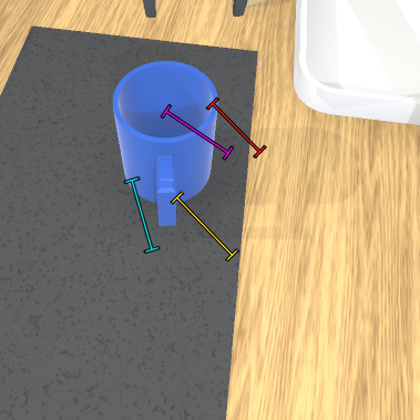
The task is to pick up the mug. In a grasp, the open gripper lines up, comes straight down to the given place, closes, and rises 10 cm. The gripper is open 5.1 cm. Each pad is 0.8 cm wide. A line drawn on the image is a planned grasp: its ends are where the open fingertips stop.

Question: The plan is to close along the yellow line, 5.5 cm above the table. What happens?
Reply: A finger hits the mug on the way in.
